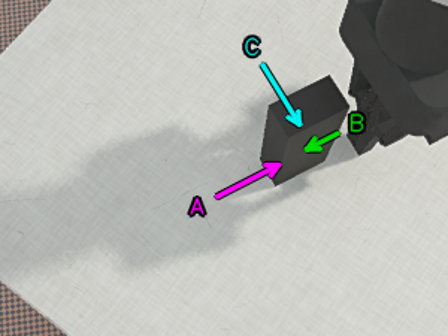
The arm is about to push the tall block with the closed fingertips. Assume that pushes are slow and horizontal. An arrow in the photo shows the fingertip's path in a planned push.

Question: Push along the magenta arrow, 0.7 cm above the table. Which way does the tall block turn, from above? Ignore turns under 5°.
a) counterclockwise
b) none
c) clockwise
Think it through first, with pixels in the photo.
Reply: The push goes from (217, 196) to (278, 164).
In the photo, it goes mostly right.
The center of mass is at (299, 136). Projected to the push's height, it's at (293, 157).
The push's line passes through the center of mass.
Pushing right, through the center of mass, slides it with almost no turn.
Answer: b
